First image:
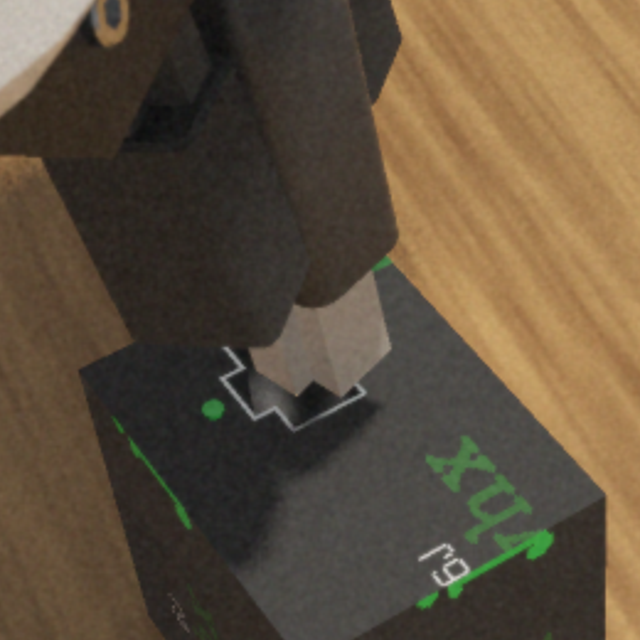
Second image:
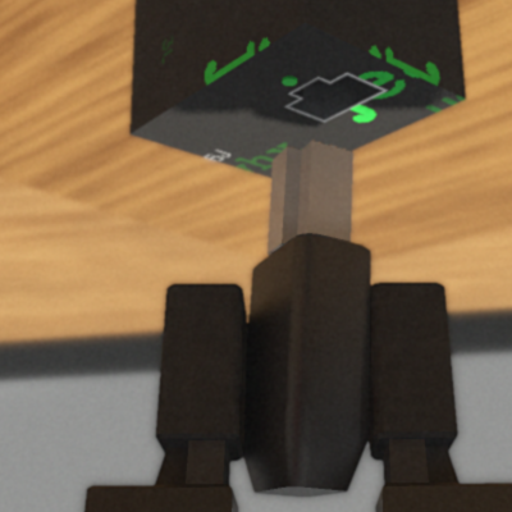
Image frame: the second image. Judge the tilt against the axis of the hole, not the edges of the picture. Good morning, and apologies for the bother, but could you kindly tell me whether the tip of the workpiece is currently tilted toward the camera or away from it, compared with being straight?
Away

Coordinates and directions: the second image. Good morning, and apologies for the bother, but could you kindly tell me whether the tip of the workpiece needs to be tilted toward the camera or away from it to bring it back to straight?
Toward

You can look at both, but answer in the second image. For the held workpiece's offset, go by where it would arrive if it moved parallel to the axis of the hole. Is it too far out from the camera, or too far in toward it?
Too far out from the camera, 4.1 mm.

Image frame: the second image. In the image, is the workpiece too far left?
Yes

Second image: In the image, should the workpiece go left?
No

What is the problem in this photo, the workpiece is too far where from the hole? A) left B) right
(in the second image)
A

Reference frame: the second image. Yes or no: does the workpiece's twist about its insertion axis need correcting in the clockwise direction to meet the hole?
Yes

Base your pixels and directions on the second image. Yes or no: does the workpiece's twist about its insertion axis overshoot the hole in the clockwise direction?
No

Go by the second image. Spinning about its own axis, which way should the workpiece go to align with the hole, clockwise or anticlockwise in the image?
It should go clockwise.

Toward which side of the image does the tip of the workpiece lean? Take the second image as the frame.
Right

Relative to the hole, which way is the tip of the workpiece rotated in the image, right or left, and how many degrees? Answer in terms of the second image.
Right, 4 degrees
